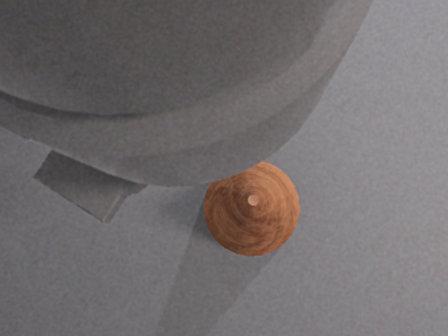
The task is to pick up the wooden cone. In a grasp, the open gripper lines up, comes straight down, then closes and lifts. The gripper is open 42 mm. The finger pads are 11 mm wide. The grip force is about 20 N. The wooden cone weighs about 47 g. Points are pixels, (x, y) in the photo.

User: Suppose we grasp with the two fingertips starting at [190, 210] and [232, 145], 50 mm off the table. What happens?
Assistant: The fingers miss it, and close on air.
